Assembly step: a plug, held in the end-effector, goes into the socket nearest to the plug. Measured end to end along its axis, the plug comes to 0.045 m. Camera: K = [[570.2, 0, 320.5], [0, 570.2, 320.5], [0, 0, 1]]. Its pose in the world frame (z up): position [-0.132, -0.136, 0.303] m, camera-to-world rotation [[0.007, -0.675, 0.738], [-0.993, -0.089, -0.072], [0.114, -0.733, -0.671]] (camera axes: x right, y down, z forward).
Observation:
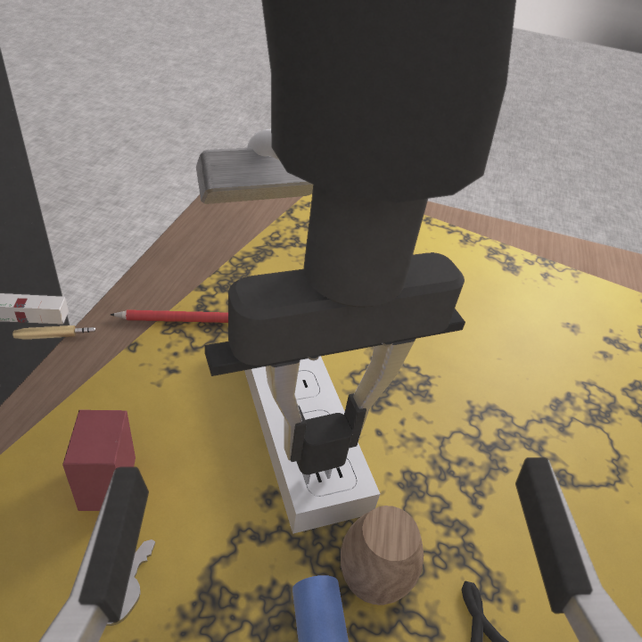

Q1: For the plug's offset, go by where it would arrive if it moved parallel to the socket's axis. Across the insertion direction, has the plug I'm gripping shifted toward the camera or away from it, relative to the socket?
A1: It has shifted toward the camera.
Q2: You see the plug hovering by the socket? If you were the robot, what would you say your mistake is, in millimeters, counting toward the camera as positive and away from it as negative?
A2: +4.2 mm
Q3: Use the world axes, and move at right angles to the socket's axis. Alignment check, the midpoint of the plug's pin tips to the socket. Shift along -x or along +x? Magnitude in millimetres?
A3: +x, 2.9 mm
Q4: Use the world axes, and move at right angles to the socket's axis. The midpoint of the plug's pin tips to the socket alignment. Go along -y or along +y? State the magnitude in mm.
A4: -y, 7.5 mm
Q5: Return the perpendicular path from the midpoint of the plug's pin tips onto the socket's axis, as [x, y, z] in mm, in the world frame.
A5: [2.9, -7.5, 0.0]
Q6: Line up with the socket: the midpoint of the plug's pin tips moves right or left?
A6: right
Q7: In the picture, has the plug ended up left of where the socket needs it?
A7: Yes
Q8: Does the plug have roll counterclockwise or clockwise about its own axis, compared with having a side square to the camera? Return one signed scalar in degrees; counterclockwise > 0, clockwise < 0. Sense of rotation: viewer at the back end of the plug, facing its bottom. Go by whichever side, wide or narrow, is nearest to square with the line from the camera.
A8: 29
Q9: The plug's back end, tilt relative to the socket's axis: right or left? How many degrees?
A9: 0°
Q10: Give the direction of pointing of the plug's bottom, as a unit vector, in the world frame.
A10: [0.00, 0.00, -1.00]
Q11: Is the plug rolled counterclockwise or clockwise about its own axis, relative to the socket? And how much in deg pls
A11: counterclockwise, 2°
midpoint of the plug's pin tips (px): (316, 477)
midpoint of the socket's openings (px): (329, 474)
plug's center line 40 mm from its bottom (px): (324, 434)
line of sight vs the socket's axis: 33°
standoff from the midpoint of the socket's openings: 1.5 mm
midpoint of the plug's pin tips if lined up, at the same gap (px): (329, 473)
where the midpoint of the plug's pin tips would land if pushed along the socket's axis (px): (315, 478)
